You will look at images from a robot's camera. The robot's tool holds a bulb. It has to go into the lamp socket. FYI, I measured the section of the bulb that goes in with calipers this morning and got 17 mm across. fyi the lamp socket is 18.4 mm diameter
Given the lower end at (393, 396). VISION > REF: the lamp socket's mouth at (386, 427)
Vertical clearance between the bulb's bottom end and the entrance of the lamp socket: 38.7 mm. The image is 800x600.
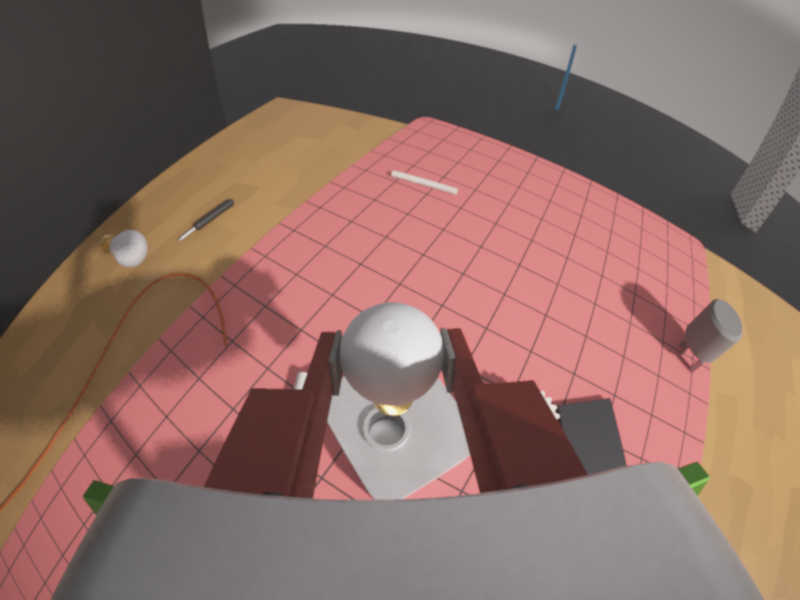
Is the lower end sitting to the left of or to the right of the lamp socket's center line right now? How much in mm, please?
2.1 mm right
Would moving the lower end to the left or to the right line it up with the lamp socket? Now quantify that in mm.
2.1 mm left
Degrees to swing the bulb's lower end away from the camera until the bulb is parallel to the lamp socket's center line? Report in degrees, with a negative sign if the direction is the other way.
0
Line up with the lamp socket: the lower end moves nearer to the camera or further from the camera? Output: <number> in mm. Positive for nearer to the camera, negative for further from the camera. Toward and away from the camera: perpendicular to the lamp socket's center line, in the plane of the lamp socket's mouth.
2.1
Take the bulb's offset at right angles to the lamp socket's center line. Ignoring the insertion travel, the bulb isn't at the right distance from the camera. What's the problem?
It's too far from the camera.
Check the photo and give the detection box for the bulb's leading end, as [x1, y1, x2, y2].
[373, 378, 412, 414]
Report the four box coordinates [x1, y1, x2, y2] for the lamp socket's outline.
[367, 410, 405, 445]
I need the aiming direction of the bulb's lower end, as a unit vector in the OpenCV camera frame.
[-0.01, 0.59, 0.81]
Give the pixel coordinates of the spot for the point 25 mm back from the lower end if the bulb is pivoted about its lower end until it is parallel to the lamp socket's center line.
(394, 369)
